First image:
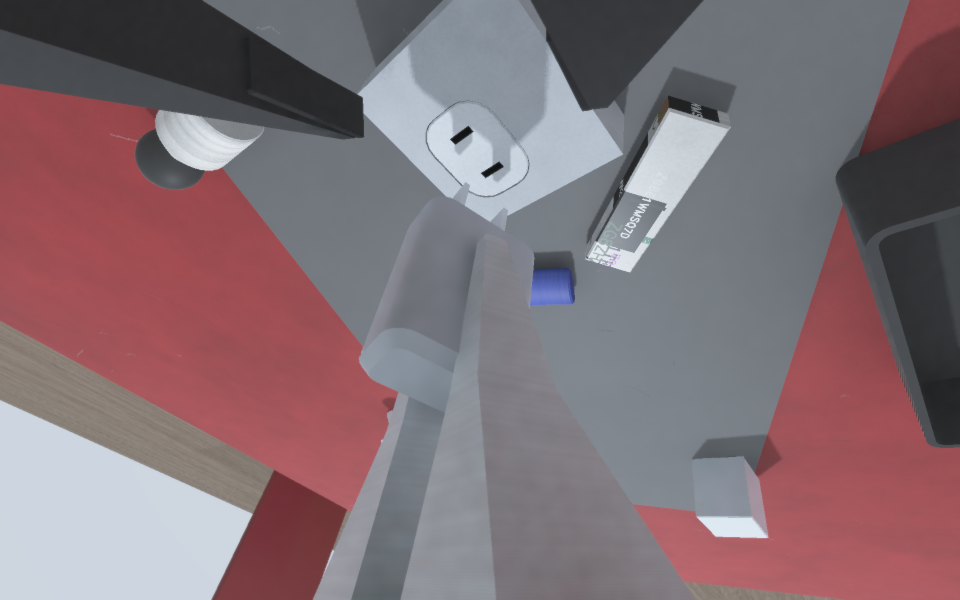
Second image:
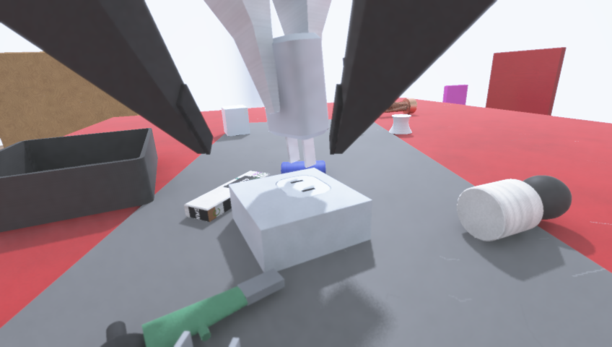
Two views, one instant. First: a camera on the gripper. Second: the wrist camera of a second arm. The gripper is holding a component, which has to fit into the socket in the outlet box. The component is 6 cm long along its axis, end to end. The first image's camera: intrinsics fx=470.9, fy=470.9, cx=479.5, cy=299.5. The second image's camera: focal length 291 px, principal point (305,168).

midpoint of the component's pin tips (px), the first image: (480,202)
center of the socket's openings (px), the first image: (477,153)
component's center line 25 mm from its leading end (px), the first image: (466,264)
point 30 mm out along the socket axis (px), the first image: (450,226)
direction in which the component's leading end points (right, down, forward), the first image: [0.14, -0.73, 0.67]
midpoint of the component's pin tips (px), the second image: (302,163)
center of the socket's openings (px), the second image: (302,185)
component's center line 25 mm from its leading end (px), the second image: (296,115)
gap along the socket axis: 8 mm
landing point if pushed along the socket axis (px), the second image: (302,177)
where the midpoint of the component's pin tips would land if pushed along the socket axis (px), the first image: (486,185)

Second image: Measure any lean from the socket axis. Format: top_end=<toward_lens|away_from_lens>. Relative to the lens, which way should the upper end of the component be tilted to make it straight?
top_end=away_from_lens

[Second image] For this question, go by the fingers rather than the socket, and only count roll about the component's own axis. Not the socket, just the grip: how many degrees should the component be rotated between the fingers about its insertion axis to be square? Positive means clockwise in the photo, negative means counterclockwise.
-2°

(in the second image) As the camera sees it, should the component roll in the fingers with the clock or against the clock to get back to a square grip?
against the clock

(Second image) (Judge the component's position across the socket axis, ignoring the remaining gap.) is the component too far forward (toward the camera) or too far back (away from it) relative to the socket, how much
too far back, 11 mm

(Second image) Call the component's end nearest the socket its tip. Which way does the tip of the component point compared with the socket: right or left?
Right

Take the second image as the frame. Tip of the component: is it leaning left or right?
Right.

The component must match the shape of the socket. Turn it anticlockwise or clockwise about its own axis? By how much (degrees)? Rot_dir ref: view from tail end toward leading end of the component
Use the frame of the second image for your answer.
15° clockwise

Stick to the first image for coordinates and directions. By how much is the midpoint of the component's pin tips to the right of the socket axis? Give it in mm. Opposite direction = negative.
5

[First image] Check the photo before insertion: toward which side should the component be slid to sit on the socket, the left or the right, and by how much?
The left, 5 mm
